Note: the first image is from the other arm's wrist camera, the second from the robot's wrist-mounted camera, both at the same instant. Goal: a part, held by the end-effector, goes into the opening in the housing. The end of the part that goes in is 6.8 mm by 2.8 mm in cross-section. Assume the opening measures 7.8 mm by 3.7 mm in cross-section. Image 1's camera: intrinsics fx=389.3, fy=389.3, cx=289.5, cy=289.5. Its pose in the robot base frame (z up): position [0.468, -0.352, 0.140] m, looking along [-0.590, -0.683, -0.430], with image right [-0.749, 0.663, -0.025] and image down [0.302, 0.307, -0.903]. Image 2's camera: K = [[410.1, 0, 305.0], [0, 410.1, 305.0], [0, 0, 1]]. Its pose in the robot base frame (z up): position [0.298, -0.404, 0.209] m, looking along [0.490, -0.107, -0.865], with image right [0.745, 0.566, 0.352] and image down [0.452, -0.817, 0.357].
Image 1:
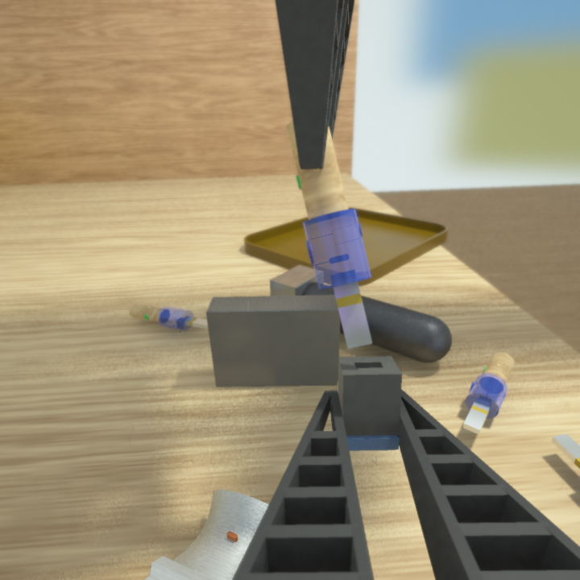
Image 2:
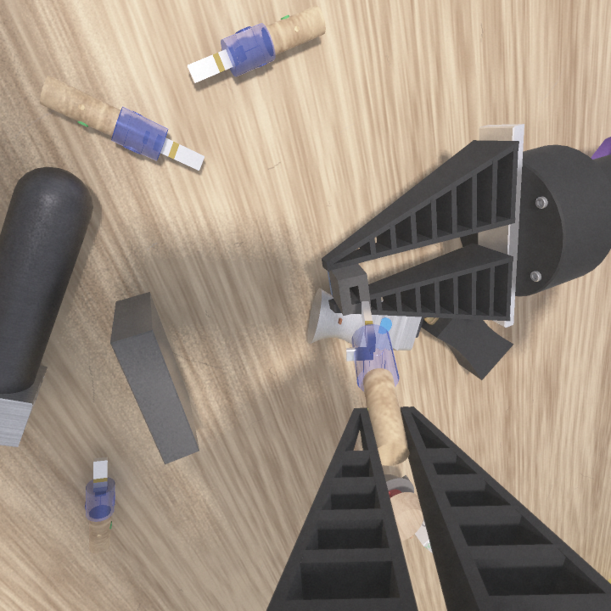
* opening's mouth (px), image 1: (368, 365)
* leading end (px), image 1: (359, 345)
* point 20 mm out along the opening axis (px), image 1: (370, 297)
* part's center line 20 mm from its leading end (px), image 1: (343, 275)
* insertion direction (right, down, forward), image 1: [0.03, 0.97, 0.24]
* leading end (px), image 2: (364, 307)
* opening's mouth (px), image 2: (354, 295)
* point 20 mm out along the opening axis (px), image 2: (369, 317)
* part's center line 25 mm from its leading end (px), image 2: (373, 354)
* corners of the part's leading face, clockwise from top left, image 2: (361, 301), (368, 300), (368, 314), (361, 314)
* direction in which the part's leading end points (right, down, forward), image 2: [0.00, -0.63, 0.78]
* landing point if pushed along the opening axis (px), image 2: (359, 300)
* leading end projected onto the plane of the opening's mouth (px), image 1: (359, 367)

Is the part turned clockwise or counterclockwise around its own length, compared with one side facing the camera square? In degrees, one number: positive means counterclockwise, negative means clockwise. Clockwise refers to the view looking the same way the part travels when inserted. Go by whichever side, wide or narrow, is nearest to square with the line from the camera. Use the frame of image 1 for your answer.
0

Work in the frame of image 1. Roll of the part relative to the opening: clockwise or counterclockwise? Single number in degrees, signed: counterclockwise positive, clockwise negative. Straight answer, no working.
-5

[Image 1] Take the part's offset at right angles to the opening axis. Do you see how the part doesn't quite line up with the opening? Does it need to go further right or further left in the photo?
It needs to go further right.

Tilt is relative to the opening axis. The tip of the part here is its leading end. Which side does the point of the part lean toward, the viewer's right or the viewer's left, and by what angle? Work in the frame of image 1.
The viewer's right, 14°

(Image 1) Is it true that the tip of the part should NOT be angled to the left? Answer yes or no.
no

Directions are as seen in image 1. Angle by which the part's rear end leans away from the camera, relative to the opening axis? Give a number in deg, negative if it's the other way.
9

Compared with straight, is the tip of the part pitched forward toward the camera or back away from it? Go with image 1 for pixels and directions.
The tip is pitched forward toward the camera.

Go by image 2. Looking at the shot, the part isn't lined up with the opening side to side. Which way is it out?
Right

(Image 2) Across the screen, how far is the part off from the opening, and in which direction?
2 mm to the right
